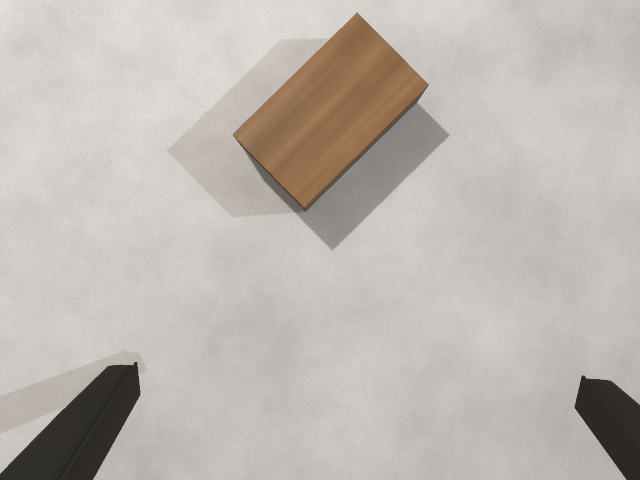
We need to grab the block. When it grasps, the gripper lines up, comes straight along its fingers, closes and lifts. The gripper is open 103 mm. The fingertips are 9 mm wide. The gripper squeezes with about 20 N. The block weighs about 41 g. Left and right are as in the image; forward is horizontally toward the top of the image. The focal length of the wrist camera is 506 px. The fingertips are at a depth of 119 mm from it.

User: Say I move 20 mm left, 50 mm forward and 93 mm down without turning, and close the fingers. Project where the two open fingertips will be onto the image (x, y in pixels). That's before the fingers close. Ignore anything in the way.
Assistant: (171, 202) and (417, 209)

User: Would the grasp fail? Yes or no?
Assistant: Yes
